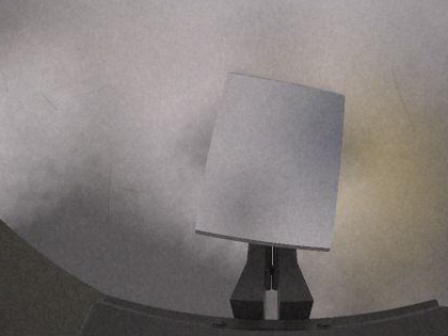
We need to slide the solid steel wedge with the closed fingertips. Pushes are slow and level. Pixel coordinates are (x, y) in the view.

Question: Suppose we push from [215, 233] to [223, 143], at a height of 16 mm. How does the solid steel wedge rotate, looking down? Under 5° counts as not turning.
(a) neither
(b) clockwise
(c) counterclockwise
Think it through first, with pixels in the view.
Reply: In the view, it goes mostly up.
The center of mass is at [272, 165].
The push's line passes left of the center of mass.
Pushing up, left of the center of mass, turns it clockwise.
Answer: b
